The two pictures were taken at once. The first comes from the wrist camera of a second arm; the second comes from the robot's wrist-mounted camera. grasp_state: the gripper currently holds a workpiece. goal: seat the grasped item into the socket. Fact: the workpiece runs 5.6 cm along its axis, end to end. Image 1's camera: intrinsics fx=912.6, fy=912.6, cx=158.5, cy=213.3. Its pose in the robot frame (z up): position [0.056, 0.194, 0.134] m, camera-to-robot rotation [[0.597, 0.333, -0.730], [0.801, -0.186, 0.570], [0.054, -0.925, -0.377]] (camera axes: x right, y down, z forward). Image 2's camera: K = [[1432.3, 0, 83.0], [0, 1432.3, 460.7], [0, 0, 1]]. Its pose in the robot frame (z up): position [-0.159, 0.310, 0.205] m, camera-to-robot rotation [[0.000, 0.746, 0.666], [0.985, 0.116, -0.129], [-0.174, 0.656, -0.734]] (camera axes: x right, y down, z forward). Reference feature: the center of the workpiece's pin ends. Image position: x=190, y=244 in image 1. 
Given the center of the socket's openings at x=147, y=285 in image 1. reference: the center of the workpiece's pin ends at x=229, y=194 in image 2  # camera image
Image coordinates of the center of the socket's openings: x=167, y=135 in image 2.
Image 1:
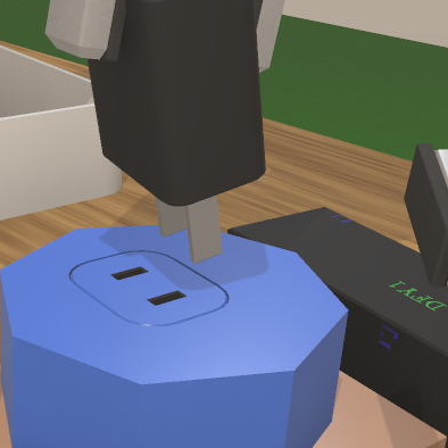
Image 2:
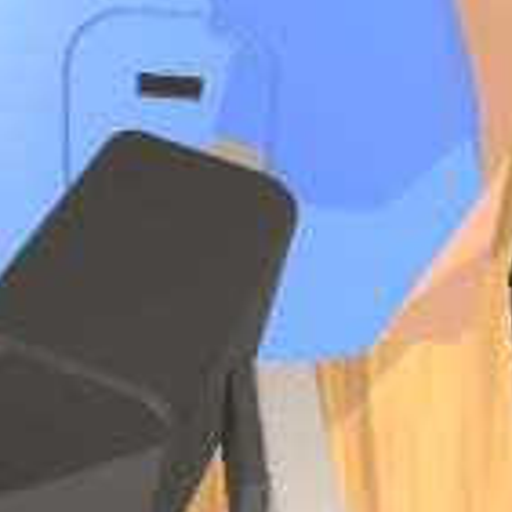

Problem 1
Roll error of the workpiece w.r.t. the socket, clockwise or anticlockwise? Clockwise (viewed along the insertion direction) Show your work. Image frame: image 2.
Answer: Across its tip, its midline runs from x=203, y=185 to x=254, y=203
Matched to the socket, that would run from x=203, y=189 to x=255, y=199
So it's rolled about 9° clockwise
Answer: Clockwise
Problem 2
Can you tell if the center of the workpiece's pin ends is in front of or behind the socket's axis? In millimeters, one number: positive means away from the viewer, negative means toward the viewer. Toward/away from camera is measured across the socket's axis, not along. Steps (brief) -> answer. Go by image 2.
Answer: Image 2: tip at x=229, y=194, socket at x=167, y=135
Image 1: tip at x=190, y=244, socket at x=147, y=285
Let g be the gap along the axis, d the offset away from image 2's camera, and s the offset to the right in image 2
s ≈ 8.7 mm
In image 2 it looks 4.6 mm out along the axis: 0.49 g + 0.87 d - 0.04 s = 4.6
In image 1 it looks 8.6 mm out along the axis: 0.89 g - 0.39 d + 0.22 s = 8.6
Solving: g = 8.0 mm, d = 1.2 mm
Answer: 1.2
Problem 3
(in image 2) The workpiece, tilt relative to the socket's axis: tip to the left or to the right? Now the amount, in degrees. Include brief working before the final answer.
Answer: Tip at x=229, y=194
50 mm back along its center line: x=62, y=459
If it were straight, that would be at x=174, y=482
The difference has a component of 114.2 px to the left
At about 11.02 px/mm, that's 114.2 / 11.02 = 10.4 mm
Its tail end leans asin(10.4 / 50) = 12° that way, so its tip points to the right
Answer: 12° right
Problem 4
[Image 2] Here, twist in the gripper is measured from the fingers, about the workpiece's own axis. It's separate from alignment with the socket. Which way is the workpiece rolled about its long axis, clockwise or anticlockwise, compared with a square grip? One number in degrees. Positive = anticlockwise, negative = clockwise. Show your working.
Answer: Across its tip, its midline runs from x=203, y=185 to x=254, y=203
Square in the fingers, that would run from x=203, y=189 to x=255, y=199
So it's rolled about 9° clockwise
Answer: -9
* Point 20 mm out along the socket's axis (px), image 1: x=152, y=192
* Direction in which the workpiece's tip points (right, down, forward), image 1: [0.12, 0.87, 0.48]
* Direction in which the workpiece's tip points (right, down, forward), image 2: [0.38, -0.61, 0.69]
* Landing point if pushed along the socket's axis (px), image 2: x=235, y=159
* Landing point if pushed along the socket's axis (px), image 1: x=188, y=280
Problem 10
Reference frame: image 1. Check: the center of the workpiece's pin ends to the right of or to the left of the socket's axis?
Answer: Right
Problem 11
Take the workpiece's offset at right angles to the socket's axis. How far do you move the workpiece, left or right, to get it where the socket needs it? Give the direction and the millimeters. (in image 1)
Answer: 8.1 mm left
